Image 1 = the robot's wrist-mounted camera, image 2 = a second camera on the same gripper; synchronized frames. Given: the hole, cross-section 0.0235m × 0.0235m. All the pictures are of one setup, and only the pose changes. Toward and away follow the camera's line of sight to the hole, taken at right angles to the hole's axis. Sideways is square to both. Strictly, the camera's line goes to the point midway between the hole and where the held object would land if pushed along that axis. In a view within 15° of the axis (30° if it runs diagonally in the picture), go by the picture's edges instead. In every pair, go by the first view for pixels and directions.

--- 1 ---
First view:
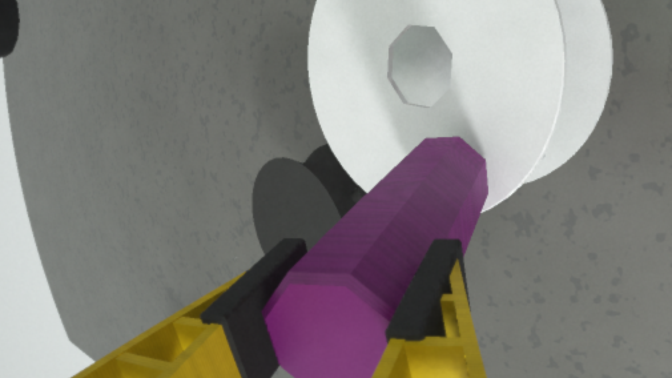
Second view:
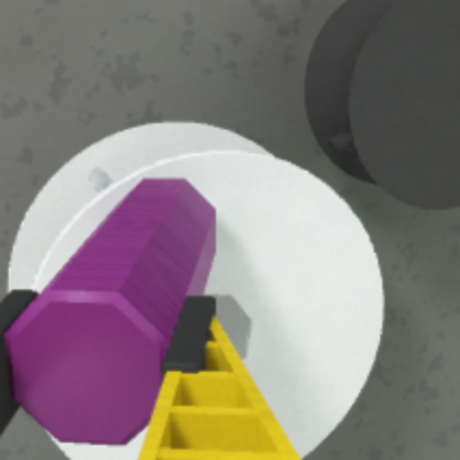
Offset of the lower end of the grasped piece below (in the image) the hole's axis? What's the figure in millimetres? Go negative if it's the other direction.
32.5

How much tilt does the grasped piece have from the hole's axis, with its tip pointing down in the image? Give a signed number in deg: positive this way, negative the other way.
-7.4

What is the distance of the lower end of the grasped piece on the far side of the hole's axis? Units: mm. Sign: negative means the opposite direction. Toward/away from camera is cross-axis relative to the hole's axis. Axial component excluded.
-3.8

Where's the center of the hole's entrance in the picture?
(418, 66)

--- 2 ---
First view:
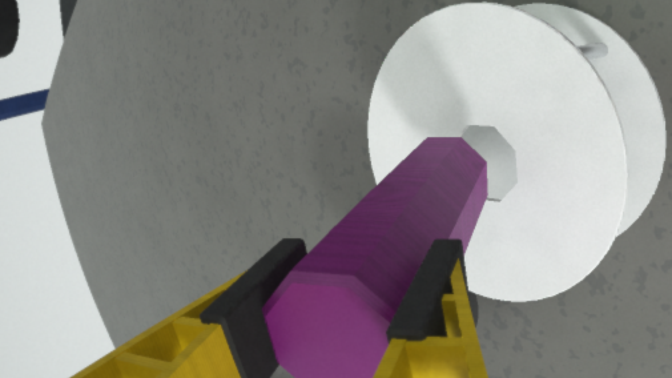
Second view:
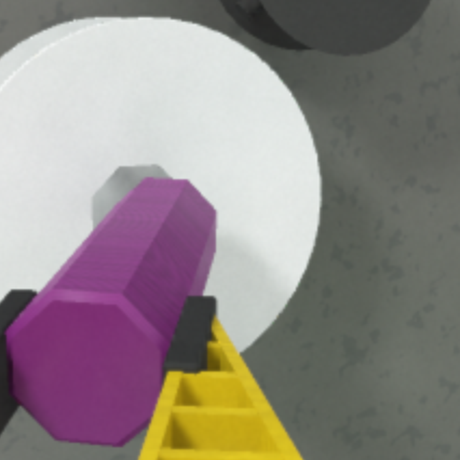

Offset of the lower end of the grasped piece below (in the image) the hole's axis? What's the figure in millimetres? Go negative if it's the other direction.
-1.0

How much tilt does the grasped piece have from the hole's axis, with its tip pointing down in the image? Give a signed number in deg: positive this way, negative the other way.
-10.7

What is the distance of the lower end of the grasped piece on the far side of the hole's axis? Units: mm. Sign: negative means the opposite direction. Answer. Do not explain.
1.8

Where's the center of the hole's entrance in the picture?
(483, 163)
